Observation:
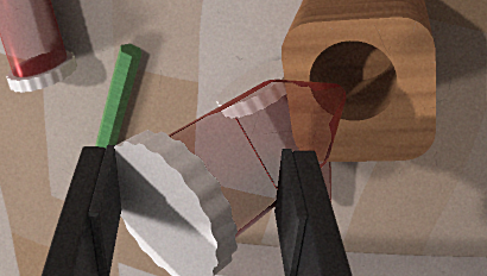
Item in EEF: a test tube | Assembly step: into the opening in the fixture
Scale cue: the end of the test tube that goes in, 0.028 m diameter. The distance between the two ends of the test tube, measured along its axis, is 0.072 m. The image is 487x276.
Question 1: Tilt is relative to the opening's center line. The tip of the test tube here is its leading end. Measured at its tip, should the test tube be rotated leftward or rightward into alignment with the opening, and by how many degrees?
Leftward, 26°
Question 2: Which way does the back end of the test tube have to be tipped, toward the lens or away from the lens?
Toward the lens
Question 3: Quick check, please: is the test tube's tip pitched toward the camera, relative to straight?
Yes
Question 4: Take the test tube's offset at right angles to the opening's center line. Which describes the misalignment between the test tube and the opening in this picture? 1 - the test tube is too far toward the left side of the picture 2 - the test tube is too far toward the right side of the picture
1
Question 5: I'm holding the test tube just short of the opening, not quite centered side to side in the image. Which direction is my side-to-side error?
Leftward.
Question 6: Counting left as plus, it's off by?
4.6 mm
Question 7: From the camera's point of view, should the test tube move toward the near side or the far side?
Toward the far side.
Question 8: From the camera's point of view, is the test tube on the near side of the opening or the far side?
The near side.
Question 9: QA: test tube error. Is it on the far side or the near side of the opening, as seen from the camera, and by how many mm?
Near side, 2.0 mm
